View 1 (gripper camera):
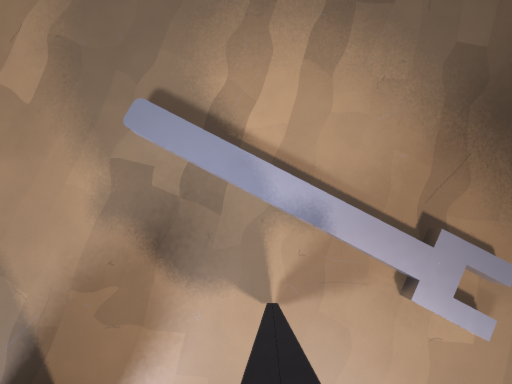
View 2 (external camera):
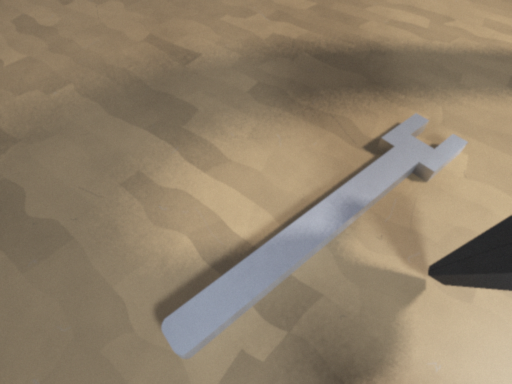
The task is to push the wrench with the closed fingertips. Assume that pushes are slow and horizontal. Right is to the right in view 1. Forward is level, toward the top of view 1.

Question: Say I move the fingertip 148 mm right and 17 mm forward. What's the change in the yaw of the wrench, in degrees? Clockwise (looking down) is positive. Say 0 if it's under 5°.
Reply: -19
